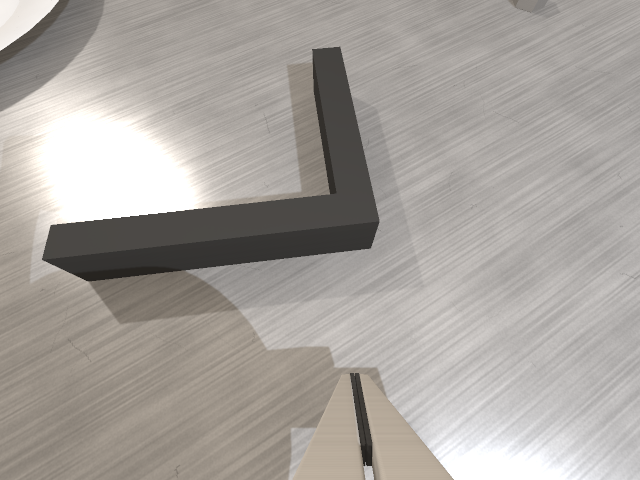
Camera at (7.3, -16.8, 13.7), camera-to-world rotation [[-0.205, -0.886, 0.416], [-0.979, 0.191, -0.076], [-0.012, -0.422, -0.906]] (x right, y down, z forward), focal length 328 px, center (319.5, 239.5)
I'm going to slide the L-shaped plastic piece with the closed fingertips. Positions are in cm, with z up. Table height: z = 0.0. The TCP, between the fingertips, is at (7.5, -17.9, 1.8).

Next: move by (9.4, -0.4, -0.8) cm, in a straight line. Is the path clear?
No.
